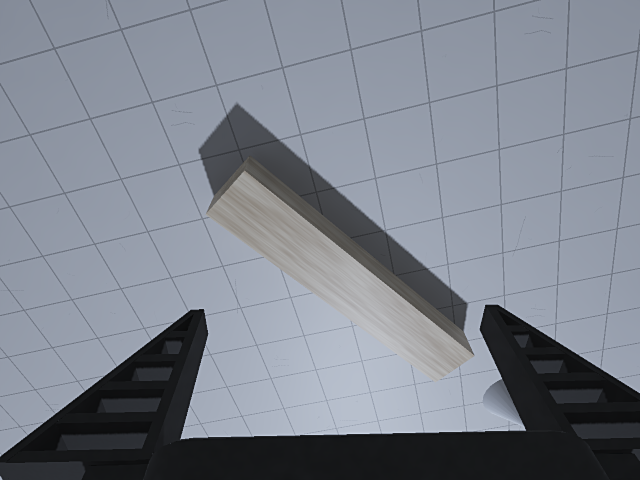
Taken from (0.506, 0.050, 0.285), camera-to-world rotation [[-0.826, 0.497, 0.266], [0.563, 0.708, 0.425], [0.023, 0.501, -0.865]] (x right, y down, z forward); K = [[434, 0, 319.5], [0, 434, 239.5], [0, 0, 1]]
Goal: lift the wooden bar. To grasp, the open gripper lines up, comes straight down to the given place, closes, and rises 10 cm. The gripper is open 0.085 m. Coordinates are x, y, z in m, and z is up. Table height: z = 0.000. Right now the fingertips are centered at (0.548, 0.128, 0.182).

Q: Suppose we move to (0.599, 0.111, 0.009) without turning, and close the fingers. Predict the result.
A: It slips out as the fingers close.
